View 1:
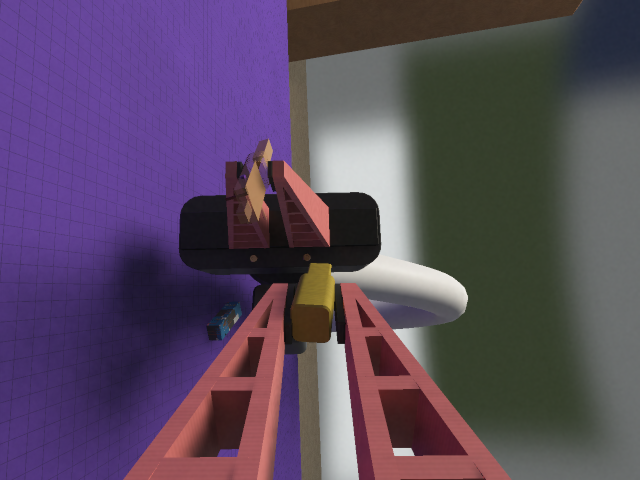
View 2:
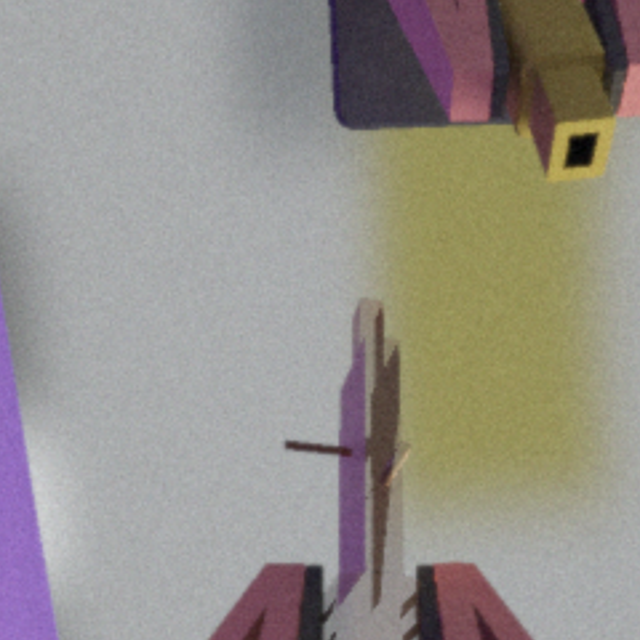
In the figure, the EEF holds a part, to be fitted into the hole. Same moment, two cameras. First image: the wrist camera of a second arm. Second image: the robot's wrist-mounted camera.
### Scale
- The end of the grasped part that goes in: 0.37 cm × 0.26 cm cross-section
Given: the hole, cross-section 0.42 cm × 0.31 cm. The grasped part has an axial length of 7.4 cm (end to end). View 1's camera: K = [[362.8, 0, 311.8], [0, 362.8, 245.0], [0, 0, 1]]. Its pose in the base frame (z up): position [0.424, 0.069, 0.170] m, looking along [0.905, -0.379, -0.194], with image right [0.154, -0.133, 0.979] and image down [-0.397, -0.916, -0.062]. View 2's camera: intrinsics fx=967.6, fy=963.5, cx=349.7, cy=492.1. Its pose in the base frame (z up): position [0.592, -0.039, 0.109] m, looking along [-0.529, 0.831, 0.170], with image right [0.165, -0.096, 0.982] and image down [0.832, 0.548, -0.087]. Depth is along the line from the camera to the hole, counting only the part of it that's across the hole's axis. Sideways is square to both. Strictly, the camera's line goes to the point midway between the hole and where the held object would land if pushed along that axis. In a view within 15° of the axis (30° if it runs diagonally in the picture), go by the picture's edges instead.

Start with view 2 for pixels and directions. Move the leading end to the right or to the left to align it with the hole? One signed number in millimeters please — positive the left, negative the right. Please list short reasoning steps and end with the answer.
Leading end at (367, 307), hole at (580, 150)
Gap along the axis ≈ 4.2 mm
Pushed straight in, it lands at (362, 280)
Its miss has a component of 244.4 px to the left
Scale that way ≈ 9.43 px/mm
Offset = 244.4 / 9.43 = 25.9 mm
So: -25.9

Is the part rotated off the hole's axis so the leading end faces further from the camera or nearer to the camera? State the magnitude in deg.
nearer, 5°

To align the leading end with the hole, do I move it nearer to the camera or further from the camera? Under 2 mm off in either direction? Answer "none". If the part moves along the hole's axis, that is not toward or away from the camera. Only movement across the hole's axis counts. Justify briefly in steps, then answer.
Leading end at (367, 307), hole at (580, 150)
Gap along the axis ≈ 4.2 mm
Pushed straight in, it lands at (362, 280)
Its miss has a component of 56.9 px further from the camera
Scale that way ≈ 6.87 px/mm
Offset = 56.9 / 6.87 = 8.3 mm
So: nearer

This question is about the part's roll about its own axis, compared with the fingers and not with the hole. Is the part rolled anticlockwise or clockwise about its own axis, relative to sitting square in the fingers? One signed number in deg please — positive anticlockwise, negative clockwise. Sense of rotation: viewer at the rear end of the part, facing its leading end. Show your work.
Across its leading end, its midline runs from (356, 306) to (378, 309)
Square in the fingers, that would run from (356, 308) to (379, 307)
So it's rolled about 15° clockwise
So: -15

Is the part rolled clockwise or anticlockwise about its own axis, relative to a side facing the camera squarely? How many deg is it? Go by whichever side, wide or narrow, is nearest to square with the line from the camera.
clockwise, 15°

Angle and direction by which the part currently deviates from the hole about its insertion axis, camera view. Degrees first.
15° clockwise

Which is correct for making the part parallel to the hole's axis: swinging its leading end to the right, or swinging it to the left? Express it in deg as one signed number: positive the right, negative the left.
-9
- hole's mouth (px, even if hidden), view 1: (320, 274)
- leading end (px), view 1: (242, 217)
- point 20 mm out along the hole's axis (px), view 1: (325, 246)
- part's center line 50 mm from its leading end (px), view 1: (260, 162)
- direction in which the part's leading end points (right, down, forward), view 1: [0.02, 0.51, -0.86]
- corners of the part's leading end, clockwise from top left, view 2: (360, 296), (383, 299), (374, 319), (352, 315)
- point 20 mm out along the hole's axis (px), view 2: (636, 292)
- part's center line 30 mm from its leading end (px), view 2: (369, 557)
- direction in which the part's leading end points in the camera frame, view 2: [0.00, -0.91, 0.42]
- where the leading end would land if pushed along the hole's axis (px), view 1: (237, 222)

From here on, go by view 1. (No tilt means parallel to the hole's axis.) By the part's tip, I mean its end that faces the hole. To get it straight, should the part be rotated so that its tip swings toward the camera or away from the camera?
Toward the camera
